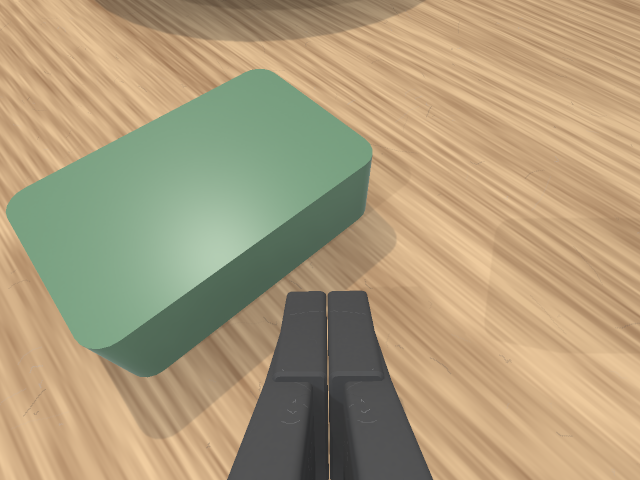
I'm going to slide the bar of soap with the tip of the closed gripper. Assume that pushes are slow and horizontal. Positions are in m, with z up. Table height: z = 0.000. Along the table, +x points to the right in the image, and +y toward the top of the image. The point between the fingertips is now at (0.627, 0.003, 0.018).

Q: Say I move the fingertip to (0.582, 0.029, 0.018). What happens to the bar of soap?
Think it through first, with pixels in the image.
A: The push goes from (327, 338) to (149, 240).
In the image, it goes mostly left.
The center of mass is at (209, 204). Projected to the push's height, it's at (203, 191).
The push's line passes below the center of mass.
Pushing left, below the center of mass, turns it clockwise.
Answer: It slides, and turns clockwise by about 30° (seen from above).
